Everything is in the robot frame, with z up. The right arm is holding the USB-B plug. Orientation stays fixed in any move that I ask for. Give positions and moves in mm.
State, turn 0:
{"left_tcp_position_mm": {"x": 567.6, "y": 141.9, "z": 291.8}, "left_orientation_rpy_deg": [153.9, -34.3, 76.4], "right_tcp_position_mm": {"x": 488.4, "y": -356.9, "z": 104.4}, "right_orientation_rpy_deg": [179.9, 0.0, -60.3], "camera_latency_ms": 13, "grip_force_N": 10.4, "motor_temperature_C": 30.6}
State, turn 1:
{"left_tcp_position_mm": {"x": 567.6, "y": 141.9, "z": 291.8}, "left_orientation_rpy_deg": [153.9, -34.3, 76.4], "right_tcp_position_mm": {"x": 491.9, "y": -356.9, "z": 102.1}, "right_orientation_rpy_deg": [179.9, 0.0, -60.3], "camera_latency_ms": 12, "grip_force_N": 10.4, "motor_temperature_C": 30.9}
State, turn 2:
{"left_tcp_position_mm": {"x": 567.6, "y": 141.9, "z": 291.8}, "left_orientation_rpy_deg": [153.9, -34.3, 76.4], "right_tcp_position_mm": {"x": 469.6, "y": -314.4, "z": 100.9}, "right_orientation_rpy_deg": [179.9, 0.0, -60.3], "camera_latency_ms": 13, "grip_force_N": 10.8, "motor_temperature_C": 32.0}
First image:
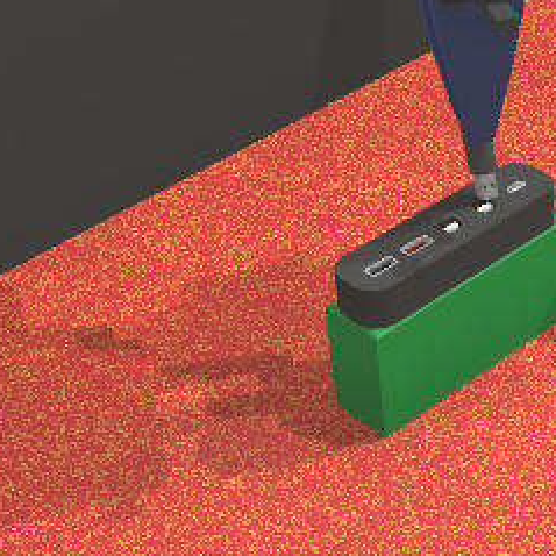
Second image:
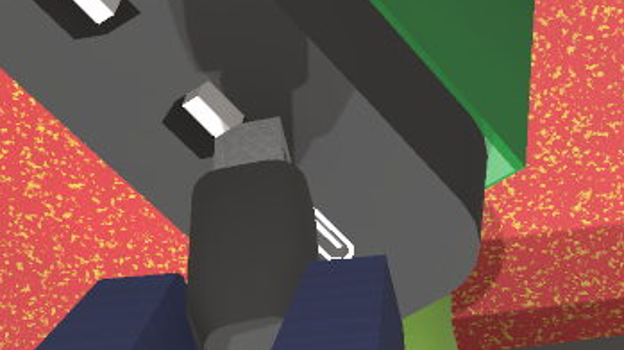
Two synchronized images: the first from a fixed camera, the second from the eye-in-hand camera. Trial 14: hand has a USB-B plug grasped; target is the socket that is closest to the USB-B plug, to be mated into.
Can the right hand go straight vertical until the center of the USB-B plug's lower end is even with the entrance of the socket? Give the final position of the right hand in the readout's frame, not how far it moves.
{"x": 469.6, "y": -314.4, "z": 99.7}
